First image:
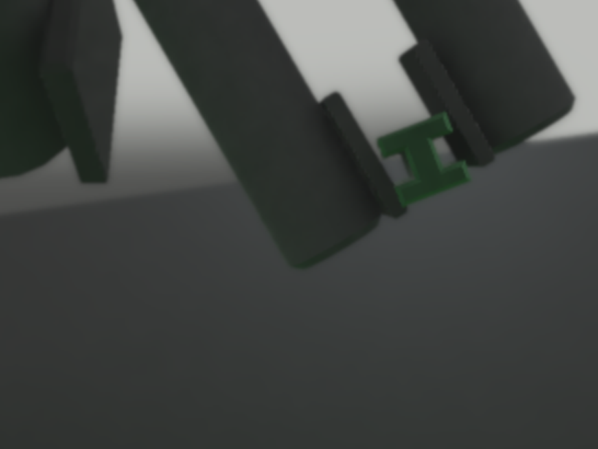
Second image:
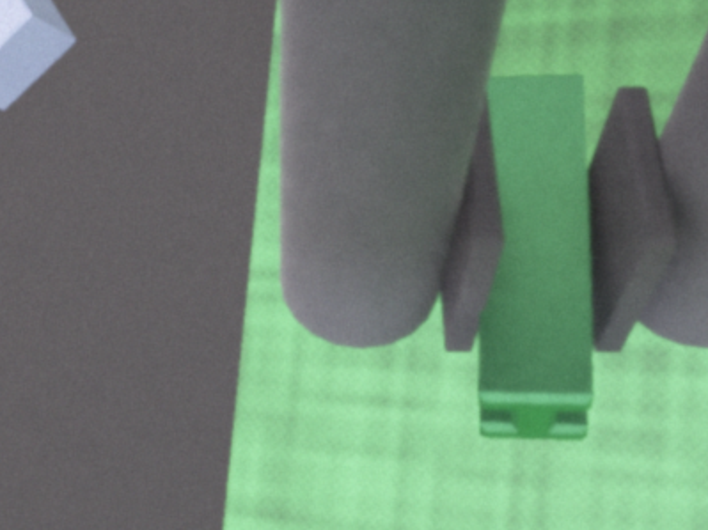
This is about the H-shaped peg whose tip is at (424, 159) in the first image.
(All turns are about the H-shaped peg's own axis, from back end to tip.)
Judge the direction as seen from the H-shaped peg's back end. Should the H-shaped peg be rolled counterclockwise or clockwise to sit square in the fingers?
clockwise
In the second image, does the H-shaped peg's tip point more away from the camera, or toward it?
away
